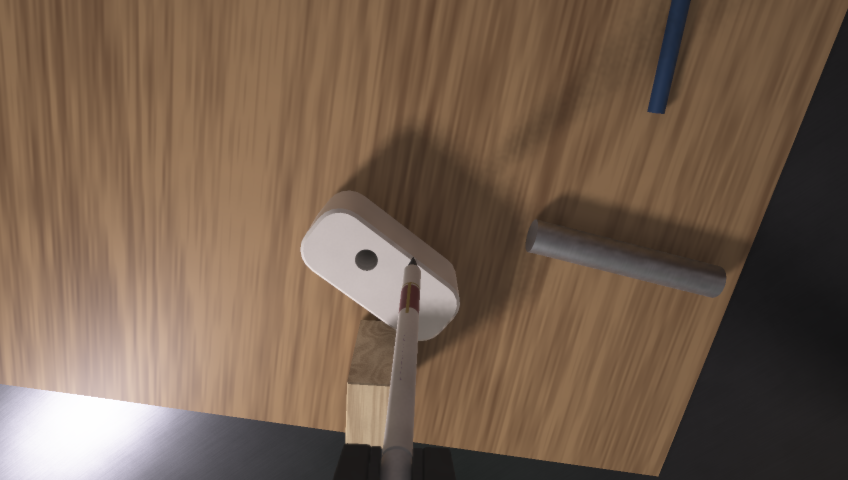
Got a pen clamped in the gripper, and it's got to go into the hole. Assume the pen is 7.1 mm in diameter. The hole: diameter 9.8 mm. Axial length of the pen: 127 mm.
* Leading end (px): (413, 257)
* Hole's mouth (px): (366, 260)
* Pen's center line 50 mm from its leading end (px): (408, 317)
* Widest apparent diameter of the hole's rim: 23 px
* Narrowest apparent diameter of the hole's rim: 21 px
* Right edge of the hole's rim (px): (377, 261)
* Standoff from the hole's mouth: 0 mm
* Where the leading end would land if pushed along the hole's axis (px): (413, 257)

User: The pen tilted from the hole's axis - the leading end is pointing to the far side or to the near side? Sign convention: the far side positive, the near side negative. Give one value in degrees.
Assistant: -3

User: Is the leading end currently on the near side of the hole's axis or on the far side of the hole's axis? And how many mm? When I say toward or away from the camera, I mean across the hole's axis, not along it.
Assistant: Near side, 4 mm

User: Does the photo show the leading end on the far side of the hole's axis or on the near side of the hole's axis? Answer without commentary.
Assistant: Near side
